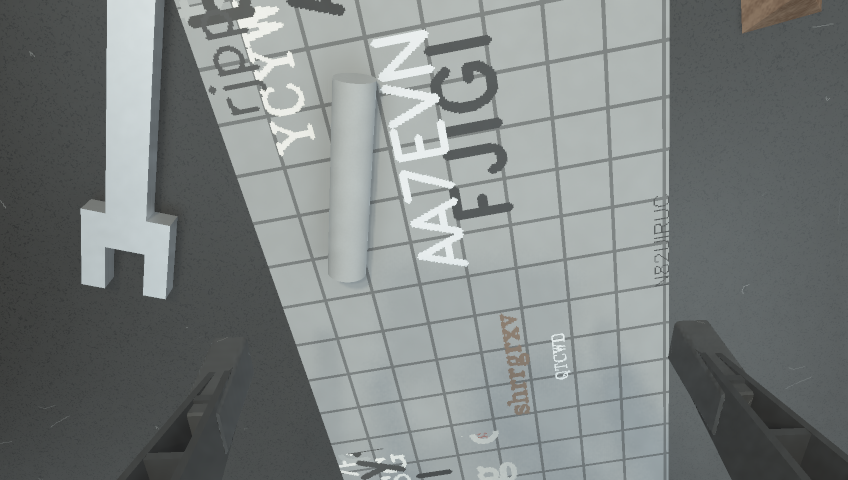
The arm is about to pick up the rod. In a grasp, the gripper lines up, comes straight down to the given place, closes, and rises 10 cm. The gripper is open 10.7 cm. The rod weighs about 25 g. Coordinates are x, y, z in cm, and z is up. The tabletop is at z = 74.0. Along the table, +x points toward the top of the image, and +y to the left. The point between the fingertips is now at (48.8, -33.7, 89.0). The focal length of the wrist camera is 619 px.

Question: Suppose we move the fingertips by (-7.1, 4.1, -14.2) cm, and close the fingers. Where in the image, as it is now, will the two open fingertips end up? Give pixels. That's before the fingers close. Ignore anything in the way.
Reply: (251, 290) and (460, 283)

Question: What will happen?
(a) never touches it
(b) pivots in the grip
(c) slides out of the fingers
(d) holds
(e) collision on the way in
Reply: a

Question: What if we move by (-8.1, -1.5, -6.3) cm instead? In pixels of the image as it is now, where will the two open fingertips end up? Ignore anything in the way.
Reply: (349, 415) and (612, 405)

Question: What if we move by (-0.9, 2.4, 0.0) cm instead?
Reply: (161, 385) and (571, 370)
